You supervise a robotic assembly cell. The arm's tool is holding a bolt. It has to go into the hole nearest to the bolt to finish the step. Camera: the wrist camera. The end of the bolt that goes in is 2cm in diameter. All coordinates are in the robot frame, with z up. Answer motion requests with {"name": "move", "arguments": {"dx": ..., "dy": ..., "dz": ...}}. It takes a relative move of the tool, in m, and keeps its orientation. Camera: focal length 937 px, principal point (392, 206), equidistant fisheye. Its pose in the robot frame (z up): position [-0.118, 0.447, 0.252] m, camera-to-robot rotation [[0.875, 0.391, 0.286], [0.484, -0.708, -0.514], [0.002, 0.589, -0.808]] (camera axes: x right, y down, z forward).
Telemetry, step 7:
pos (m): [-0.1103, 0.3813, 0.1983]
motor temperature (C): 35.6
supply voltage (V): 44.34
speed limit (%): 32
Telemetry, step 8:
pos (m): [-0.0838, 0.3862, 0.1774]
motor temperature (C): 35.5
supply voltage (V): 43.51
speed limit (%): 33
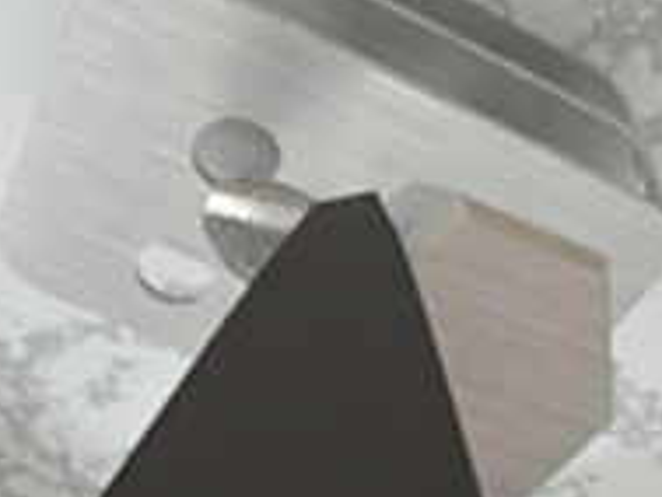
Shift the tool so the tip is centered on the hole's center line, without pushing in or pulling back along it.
{"name": "move", "arguments": {"dx": -0.0048, "dy": -0.0047, "dz": 0.0000}}
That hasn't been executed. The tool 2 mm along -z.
{"name": "move", "arguments": {"dx": 0.0000, "dy": 0.0000, "dz": -0.0020}}
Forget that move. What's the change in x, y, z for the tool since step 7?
[0.0265, 0.0049, -0.0209]
